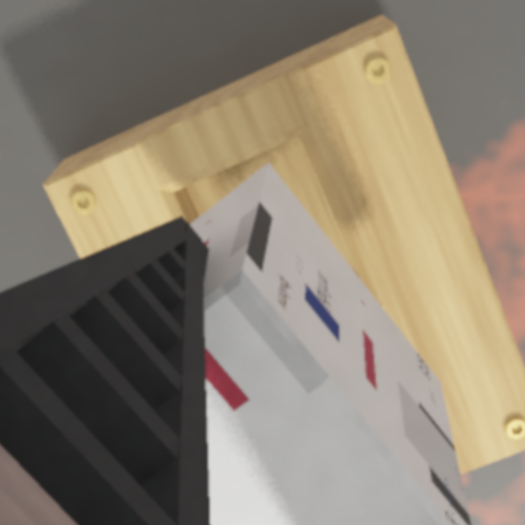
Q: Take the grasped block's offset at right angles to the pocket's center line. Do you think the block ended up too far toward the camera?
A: Yes
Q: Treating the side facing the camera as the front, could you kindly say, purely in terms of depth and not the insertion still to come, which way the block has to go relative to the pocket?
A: Toward the back
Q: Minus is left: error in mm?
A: 1.4 mm
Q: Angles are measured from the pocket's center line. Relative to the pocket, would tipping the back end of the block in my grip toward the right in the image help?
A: Yes
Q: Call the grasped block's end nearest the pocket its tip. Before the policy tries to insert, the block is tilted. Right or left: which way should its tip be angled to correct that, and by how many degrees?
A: Left, 3 degrees
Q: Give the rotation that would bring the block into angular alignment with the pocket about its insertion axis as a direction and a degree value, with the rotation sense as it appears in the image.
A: clockwise 15 deg
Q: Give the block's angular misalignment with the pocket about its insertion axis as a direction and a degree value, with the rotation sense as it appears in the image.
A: anticlockwise 15 deg
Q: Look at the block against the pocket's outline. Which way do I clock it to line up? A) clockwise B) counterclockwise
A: A
